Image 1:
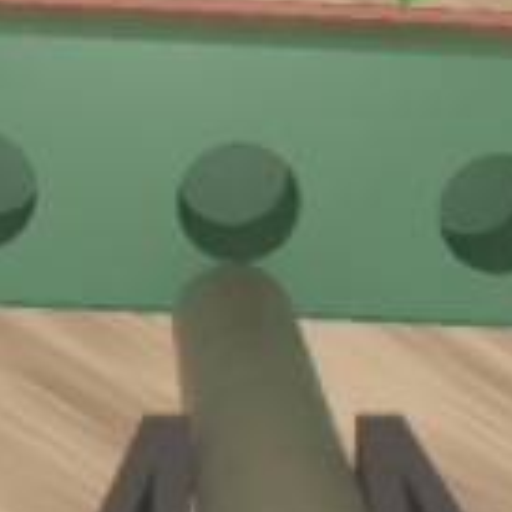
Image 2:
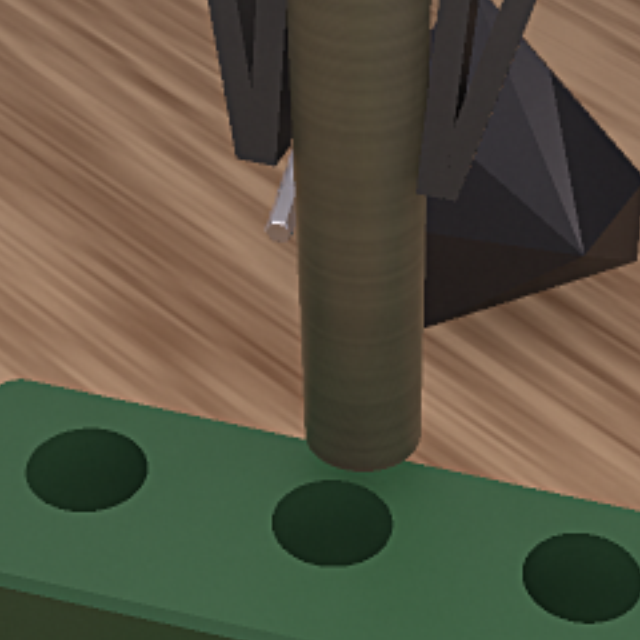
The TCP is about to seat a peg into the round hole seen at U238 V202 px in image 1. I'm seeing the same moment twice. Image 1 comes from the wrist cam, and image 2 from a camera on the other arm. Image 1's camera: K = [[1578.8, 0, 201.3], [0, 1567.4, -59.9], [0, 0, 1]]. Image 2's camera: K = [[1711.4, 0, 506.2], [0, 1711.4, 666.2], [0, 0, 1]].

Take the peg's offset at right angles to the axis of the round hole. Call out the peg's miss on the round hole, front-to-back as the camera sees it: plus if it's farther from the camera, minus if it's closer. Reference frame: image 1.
+14.0 mm
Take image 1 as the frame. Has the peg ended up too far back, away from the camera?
Yes
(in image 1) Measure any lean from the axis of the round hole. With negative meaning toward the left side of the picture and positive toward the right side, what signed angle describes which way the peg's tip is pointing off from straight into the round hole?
-1.8°
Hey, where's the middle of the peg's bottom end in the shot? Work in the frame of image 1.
[233, 322]
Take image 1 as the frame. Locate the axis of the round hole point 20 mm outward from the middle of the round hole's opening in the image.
[247, 244]
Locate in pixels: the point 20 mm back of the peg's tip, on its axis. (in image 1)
[247, 382]
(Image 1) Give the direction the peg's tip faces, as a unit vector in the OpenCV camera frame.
[-0.06, -0.09, 0.99]
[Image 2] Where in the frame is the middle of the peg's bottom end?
[363, 432]
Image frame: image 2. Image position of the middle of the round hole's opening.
[332, 522]
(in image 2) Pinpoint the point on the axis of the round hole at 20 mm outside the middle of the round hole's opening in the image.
[334, 403]
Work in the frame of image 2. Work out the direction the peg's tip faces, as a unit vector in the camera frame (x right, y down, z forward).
[-0.06, 0.65, 0.76]
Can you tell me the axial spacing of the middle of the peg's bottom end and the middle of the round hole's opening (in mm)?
2.6
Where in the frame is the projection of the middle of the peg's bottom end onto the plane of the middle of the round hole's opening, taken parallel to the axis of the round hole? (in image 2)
[362, 447]
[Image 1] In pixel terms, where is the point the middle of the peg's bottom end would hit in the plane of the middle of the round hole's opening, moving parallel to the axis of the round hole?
[232, 316]
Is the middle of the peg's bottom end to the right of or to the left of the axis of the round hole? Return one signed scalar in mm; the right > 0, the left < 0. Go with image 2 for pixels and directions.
+3.6
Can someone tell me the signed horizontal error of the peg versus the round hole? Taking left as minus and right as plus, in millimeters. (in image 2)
+3.6 mm
